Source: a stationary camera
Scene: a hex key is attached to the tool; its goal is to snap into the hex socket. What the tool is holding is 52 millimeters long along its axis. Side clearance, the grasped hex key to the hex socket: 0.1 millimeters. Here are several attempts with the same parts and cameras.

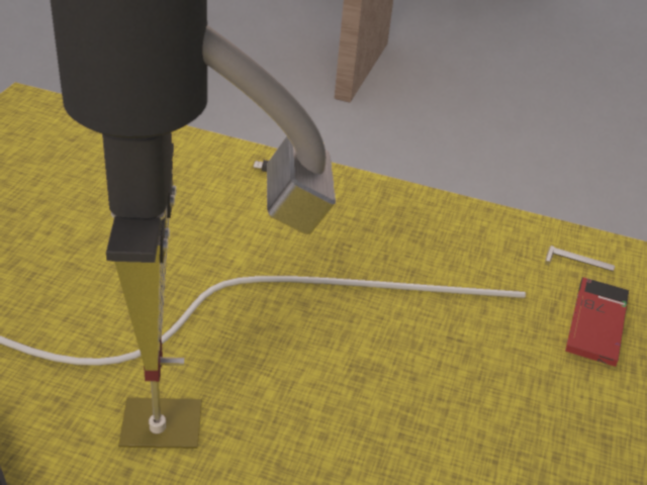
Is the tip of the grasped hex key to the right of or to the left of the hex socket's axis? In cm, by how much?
0.00 cm
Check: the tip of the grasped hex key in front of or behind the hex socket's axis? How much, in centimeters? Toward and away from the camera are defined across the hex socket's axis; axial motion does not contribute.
0.00 cm
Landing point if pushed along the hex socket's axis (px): (157, 419)

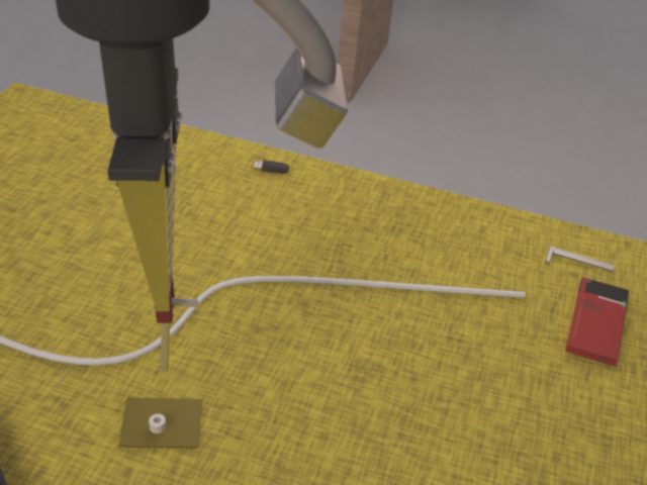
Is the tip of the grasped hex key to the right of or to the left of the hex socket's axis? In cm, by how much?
0.59 cm right
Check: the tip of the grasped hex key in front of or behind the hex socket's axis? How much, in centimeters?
0.06 cm behind
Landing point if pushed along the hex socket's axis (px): (166, 418)

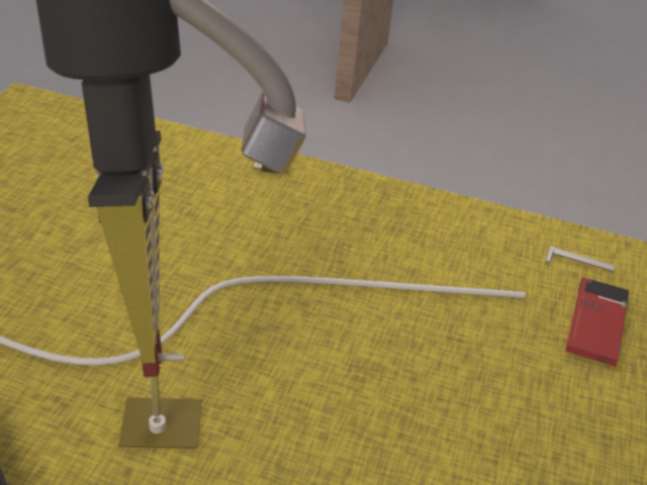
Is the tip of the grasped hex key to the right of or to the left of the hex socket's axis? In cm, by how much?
0.00 cm
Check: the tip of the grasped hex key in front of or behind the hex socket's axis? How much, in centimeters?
0.00 cm
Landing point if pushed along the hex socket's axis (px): (157, 419)
